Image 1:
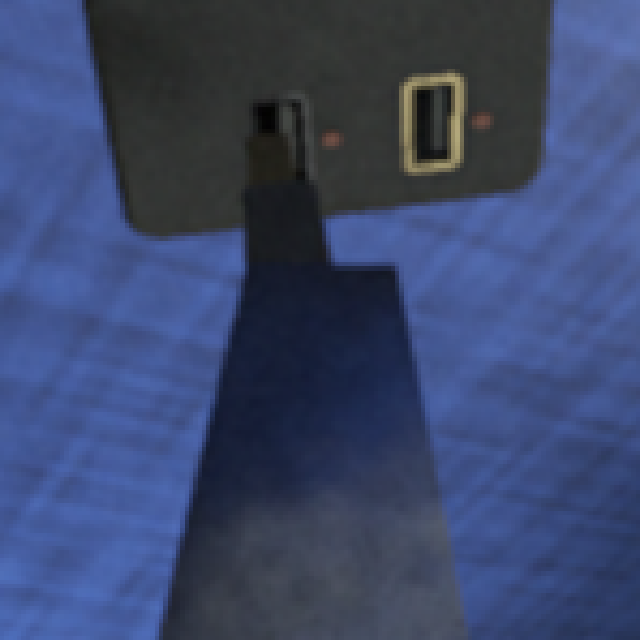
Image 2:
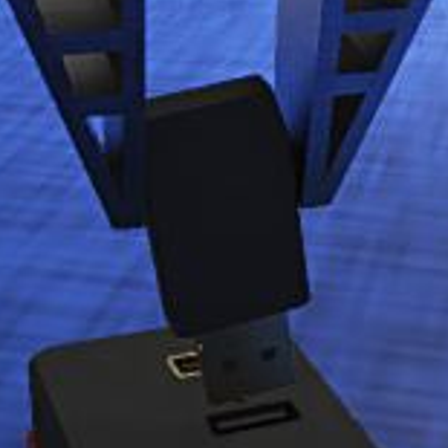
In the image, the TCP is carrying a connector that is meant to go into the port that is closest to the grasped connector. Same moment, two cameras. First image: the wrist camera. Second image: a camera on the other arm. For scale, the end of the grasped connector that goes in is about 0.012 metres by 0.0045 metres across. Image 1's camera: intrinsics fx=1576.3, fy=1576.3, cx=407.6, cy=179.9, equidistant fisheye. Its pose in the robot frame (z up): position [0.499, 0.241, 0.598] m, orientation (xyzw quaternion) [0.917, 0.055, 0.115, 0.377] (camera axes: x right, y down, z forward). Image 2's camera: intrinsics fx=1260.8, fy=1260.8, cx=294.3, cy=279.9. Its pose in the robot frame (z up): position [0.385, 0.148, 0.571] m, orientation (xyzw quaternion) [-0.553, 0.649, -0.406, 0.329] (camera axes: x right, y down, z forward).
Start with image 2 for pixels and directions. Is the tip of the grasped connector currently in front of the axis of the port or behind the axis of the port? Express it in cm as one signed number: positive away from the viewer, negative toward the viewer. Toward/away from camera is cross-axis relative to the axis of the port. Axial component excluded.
-0.24
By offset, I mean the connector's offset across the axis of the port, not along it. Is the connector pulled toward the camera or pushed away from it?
pulled
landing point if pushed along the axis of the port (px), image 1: (261, 137)
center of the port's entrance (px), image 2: (253, 418)
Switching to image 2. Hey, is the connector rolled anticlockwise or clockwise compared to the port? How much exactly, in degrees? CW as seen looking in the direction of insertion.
4° clockwise
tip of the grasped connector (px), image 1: (268, 180)
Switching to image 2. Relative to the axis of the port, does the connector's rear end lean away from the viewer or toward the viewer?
toward
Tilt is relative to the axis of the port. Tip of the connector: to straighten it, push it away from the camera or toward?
Toward
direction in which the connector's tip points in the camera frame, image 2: [0.12, 0.86, 0.50]
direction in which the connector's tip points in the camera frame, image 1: [-0.17, -0.59, 0.79]
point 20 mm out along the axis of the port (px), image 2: (254, 288)
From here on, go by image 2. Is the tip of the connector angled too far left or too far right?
Too far right
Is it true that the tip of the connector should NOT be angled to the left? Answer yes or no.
no
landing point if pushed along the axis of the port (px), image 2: (250, 427)
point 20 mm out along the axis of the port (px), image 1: (304, 282)
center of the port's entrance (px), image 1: (281, 143)
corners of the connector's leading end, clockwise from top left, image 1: (245, 135), (289, 131), (290, 224), (248, 227)
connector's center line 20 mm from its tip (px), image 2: (228, 255)
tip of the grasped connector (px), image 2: (250, 386)
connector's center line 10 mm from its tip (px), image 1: (278, 240)
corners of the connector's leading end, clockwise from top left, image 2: (203, 390), (288, 366), (298, 383), (211, 408)
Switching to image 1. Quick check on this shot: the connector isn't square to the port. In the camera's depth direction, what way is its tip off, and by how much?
Away from the camera, 9°
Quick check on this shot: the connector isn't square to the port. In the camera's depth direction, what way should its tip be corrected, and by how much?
Toward the camera, 9°
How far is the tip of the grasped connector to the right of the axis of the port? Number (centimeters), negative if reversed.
-0.20
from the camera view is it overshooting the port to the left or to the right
to the left
